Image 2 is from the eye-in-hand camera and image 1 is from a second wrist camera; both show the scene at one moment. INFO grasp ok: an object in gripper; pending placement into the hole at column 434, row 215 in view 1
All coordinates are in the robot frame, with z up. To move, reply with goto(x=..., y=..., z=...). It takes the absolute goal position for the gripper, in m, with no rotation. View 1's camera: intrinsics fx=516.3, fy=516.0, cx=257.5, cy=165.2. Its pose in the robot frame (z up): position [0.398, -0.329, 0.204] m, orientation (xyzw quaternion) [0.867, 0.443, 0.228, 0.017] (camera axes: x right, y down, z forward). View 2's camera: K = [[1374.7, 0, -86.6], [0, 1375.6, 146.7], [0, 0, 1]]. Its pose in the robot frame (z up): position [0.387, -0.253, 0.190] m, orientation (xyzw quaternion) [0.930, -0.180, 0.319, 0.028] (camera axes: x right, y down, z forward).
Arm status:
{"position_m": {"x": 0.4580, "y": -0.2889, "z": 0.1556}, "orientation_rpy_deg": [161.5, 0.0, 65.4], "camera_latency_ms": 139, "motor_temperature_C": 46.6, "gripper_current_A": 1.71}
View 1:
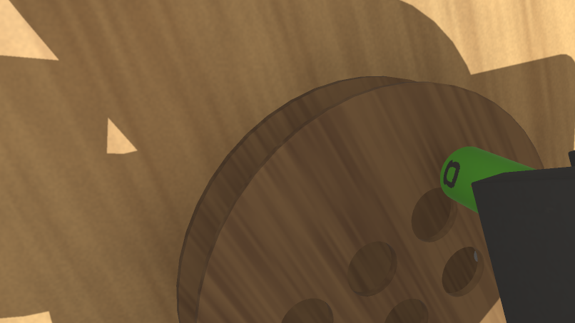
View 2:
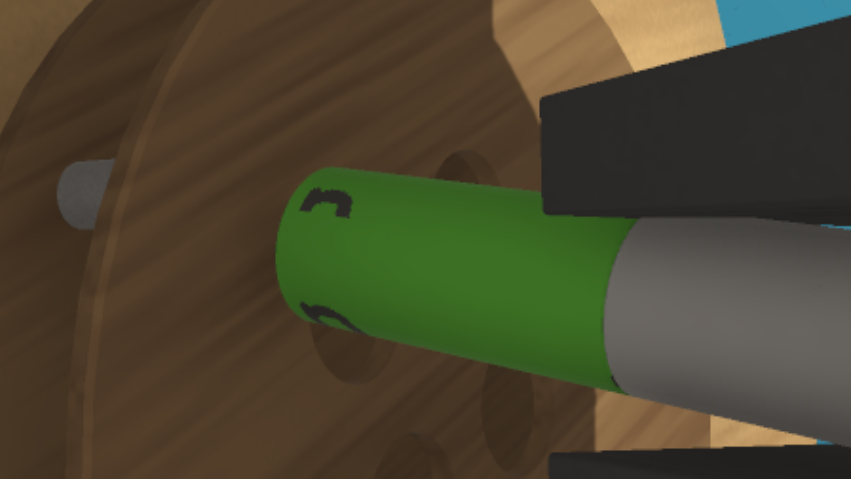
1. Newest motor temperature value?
46.6 C

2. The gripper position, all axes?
{"x": 0.4580, "y": -0.2889, "z": 0.1556}

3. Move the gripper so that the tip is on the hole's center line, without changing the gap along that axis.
goto(x=0.4639, y=-0.2963, z=0.1556)
